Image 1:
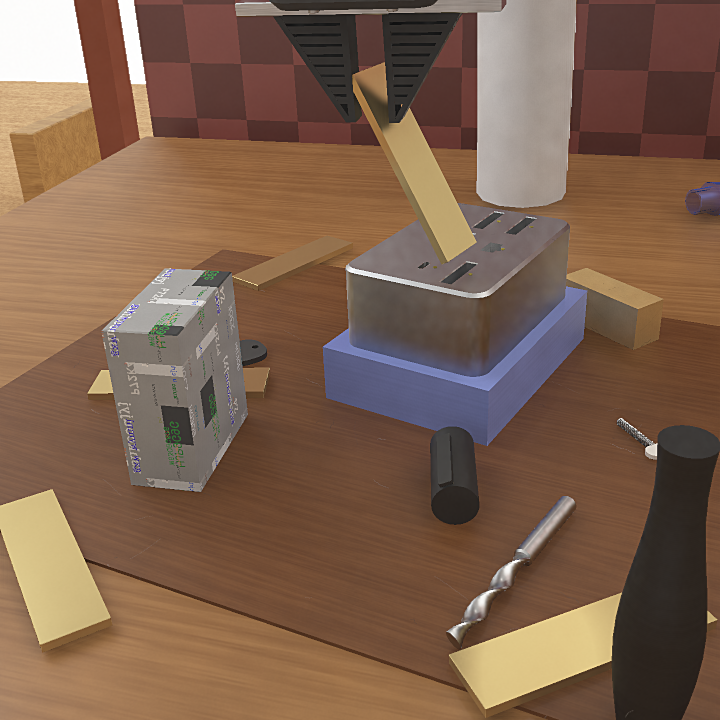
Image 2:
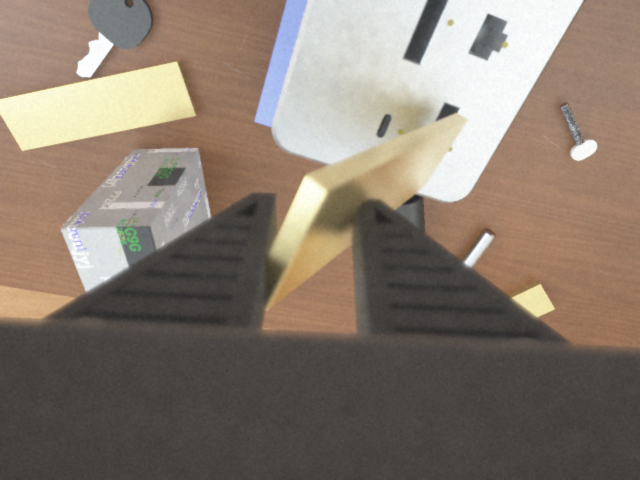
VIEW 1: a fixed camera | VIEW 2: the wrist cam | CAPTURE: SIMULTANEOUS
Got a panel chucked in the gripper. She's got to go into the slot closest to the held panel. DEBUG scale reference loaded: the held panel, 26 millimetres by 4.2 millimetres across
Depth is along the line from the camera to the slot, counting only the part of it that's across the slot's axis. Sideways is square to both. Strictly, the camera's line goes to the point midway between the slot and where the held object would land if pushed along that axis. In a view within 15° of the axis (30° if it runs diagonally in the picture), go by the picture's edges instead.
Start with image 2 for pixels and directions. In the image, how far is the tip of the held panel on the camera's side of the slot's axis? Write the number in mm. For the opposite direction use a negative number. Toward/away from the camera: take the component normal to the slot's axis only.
0.7
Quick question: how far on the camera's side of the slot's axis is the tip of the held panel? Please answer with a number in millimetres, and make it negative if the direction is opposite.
0.7
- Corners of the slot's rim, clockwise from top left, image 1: (439, 281), (466, 261), (477, 263), (450, 283)
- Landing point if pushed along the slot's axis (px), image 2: (434, 140)
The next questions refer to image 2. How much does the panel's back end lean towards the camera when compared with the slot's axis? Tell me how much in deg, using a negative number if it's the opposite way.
26
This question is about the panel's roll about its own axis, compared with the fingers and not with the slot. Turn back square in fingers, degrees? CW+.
-24°
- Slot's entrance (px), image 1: (458, 272)
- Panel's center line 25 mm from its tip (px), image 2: (417, 165)
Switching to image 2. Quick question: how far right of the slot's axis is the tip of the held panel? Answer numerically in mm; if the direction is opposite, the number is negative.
0.6
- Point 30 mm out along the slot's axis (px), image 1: (459, 212)
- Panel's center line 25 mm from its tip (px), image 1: (435, 206)
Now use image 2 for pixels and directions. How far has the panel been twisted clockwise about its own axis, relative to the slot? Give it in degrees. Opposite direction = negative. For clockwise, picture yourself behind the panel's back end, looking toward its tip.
5
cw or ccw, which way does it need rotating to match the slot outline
ccw
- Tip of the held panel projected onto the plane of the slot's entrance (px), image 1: (459, 271)
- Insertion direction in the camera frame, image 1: [0.04, 0.88, 0.48]
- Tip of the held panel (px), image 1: (459, 253)
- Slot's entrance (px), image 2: (434, 143)
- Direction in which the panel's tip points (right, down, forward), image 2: [0.48, -0.33, 0.81]
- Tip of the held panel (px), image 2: (440, 150)
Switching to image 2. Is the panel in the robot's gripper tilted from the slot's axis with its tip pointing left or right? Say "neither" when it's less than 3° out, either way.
Right
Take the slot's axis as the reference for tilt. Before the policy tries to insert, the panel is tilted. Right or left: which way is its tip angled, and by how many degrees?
Right, 17 degrees
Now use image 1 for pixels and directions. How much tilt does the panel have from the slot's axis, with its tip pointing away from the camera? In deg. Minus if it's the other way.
-15
